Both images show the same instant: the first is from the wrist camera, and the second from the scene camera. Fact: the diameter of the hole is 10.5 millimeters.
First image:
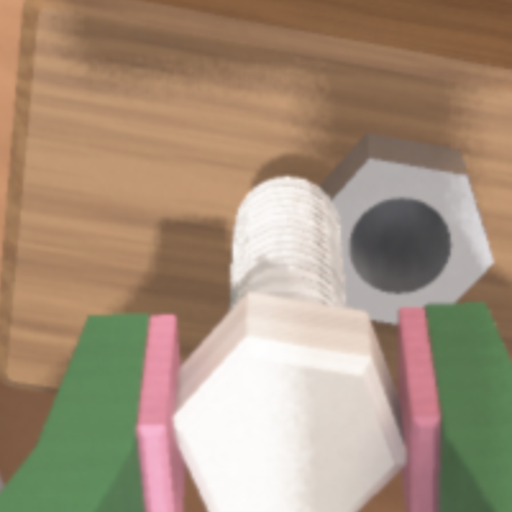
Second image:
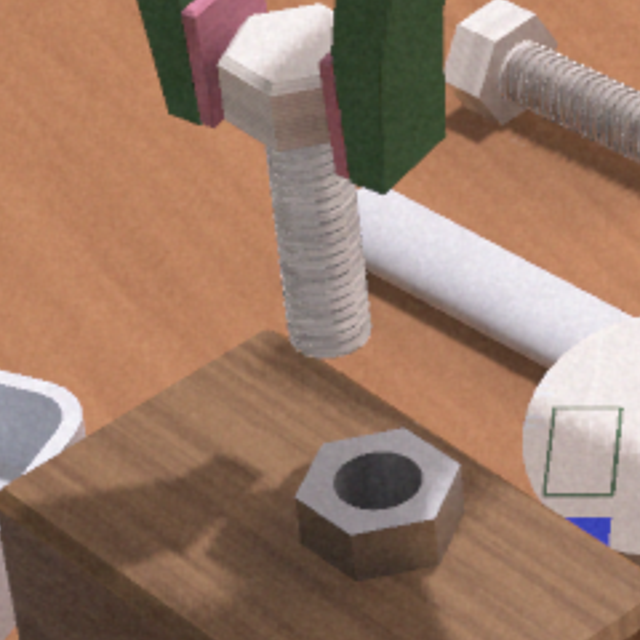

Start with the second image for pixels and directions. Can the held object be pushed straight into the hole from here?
No. Move the held object 3.6 mm right and 13.2 mm to the near side. Then push it straight in.
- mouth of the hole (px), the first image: [400, 246]
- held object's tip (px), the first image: [287, 225]
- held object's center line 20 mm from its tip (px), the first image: [288, 319]
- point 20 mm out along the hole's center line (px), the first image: [413, 333]
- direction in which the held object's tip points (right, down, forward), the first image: [-0.03, -0.57, 0.82]
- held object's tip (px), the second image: [330, 334]
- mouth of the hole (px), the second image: [377, 480]
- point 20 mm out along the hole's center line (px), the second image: [363, 347]
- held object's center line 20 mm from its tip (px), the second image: [314, 198]
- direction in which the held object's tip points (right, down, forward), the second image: [0.03, 0.76, 0.65]
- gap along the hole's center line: 11.9 mm
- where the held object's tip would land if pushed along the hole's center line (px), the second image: [339, 413]
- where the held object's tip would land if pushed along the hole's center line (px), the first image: [286, 178]
